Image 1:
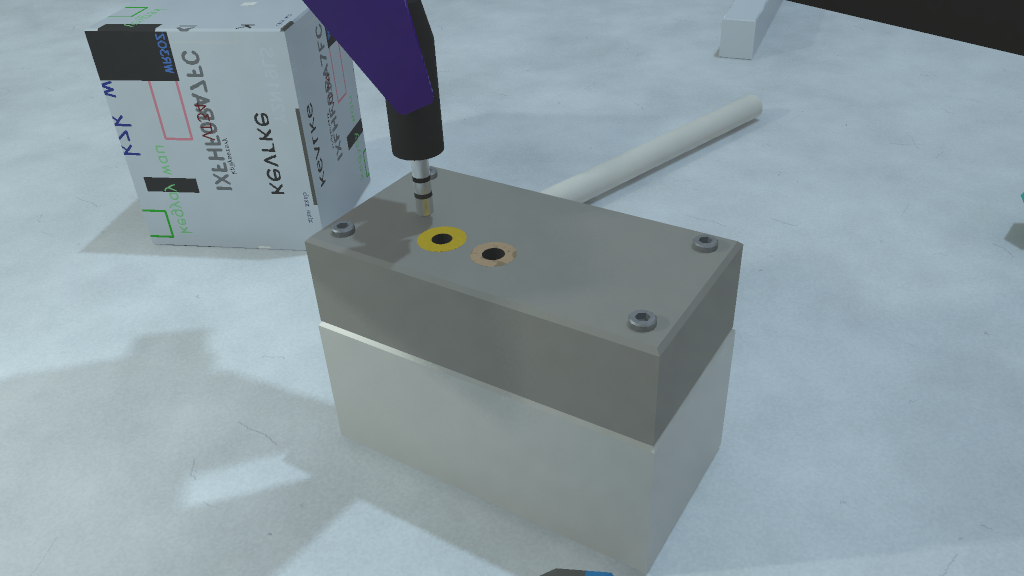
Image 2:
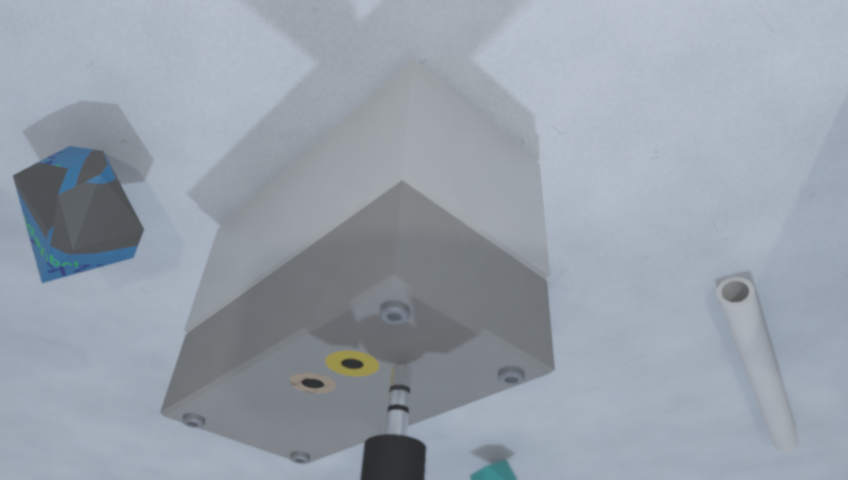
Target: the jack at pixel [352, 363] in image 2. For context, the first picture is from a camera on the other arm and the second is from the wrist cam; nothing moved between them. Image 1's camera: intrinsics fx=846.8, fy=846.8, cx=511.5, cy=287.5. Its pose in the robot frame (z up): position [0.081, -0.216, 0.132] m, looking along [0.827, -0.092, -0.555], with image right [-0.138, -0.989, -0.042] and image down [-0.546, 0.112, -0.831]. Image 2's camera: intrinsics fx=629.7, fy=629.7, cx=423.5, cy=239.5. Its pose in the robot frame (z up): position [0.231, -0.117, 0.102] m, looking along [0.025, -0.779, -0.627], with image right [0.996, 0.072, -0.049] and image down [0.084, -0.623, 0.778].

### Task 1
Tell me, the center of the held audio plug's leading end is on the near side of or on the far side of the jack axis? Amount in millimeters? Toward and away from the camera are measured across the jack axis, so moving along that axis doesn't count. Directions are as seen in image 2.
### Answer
Near side, 2.9 mm
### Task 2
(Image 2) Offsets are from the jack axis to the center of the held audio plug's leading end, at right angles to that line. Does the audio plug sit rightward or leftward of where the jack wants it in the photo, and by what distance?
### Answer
Rightward, 8.6 mm
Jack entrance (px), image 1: (441, 239)
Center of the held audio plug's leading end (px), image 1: (425, 213)
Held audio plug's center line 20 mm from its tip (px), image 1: (414, 119)
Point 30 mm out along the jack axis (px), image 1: (426, 89)
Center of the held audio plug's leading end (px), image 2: (401, 366)
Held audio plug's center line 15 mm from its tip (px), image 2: (394, 452)
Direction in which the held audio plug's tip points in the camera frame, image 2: [0.05, -0.78, 0.63]
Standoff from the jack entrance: 1.1 mm
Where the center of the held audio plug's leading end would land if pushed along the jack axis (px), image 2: (402, 360)
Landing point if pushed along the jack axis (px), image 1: (426, 218)
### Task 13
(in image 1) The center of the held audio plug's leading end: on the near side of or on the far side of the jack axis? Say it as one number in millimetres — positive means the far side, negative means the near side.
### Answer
8.7
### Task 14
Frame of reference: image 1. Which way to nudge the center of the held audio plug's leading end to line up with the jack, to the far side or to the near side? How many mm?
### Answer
Near side, 8.7 mm
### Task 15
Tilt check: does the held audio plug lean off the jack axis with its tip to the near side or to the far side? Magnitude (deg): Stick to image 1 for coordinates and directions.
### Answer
0°
